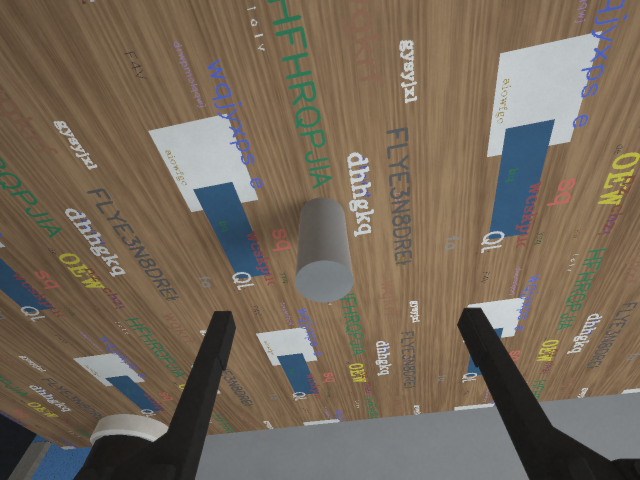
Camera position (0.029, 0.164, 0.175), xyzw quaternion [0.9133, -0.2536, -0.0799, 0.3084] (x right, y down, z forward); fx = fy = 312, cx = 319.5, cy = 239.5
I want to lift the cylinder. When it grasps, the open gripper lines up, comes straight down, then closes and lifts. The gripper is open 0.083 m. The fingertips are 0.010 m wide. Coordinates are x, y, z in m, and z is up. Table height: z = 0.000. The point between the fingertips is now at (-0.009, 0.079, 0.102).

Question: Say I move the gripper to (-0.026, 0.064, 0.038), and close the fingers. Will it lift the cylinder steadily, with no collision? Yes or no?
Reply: Yes

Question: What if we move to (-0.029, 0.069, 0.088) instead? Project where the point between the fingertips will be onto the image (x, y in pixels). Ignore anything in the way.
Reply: (315, 321)

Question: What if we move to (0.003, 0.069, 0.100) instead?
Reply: (386, 319)

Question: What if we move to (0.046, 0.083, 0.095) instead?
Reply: (488, 238)

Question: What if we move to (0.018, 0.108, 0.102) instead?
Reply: (381, 235)
